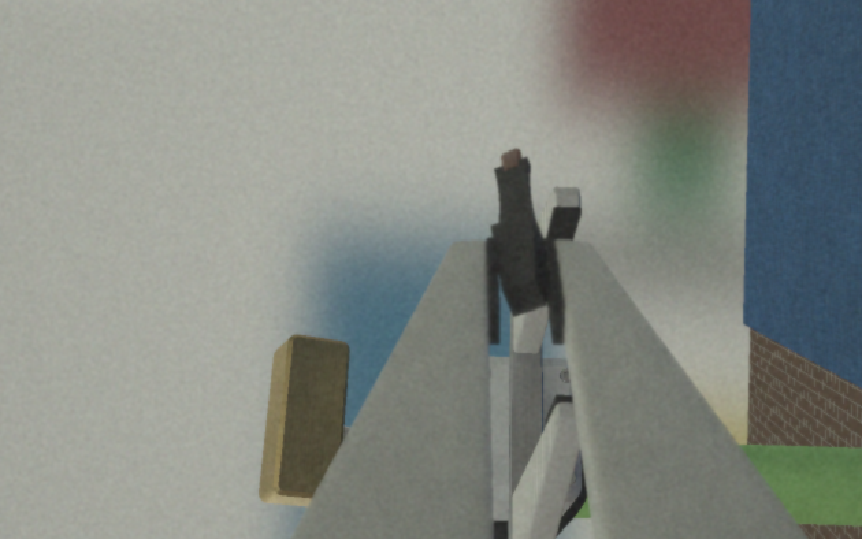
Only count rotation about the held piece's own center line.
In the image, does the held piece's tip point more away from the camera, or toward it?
away

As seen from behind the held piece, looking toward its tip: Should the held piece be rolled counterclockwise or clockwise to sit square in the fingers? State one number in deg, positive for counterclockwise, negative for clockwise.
-22
